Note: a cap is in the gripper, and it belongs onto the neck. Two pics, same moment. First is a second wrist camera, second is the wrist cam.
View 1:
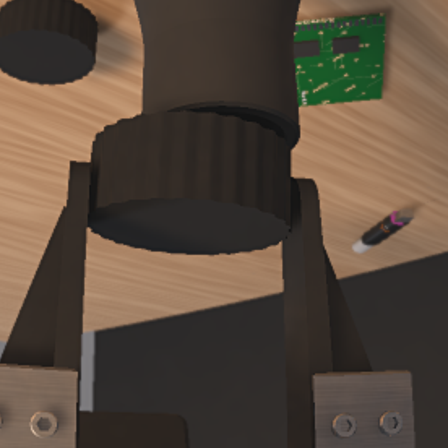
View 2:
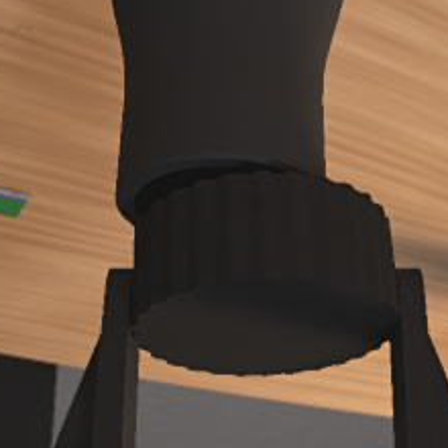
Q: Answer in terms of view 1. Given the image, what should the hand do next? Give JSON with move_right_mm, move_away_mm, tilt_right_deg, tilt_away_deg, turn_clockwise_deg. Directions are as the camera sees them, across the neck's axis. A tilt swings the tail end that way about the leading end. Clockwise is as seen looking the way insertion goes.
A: {"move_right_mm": 5.2, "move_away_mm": 2.9, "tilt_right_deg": 3, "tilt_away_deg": -2, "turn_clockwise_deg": 0}
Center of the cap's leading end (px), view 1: [191, 153]
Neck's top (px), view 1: [220, 141]
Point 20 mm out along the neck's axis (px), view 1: [222, 248]
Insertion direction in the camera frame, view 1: [0.00, -0.91, 0.41]
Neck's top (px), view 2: [220, 209]
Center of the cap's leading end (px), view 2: [262, 238]
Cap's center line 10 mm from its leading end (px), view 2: [265, 305]
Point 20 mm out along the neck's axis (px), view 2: [217, 349]
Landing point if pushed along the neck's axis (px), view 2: [262, 214]
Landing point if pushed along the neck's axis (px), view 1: [191, 135]
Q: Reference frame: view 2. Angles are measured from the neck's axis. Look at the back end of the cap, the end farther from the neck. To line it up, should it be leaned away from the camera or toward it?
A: Away
